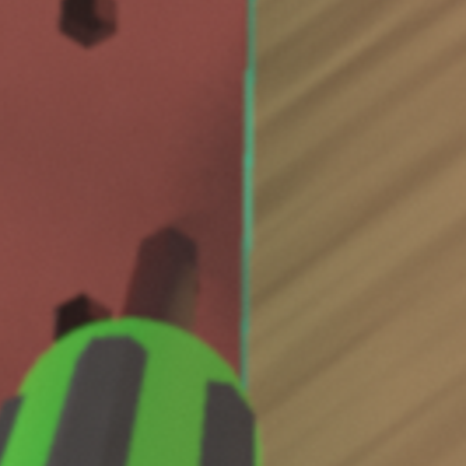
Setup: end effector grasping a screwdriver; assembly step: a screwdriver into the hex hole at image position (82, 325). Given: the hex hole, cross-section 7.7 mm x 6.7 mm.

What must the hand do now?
Swing the screwdriver's rear end 2° right and 3° farther from the camera, pivoting on its tip. Move the screwdriver 8.9 mm left and 10.4 mm farther from the camera. Then slide it straight in.
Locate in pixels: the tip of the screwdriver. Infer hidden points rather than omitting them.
(169, 257)
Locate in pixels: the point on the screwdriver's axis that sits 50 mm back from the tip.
(136, 433)
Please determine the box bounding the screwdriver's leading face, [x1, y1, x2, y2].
[144, 230, 194, 285]
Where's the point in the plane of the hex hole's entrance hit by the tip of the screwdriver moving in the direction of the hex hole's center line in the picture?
(169, 245)
